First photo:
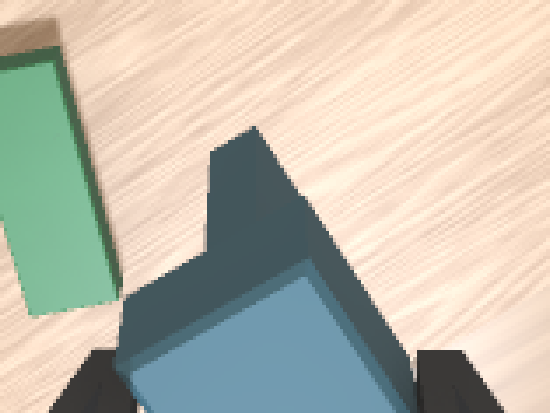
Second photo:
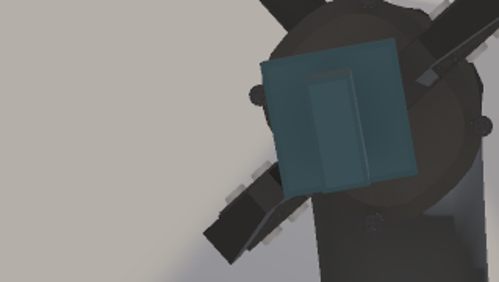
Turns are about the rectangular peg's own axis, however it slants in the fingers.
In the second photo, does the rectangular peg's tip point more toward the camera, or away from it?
toward

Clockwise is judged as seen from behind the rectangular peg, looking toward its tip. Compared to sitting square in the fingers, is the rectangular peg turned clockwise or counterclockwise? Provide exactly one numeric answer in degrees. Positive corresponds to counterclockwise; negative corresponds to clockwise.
32

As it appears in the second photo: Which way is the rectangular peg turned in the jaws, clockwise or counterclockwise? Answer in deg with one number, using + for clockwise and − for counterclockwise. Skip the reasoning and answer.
32

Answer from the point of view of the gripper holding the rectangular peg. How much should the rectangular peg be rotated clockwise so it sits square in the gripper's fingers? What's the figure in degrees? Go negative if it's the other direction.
32

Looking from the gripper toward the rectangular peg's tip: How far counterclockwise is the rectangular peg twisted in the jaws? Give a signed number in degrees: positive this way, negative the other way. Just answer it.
32
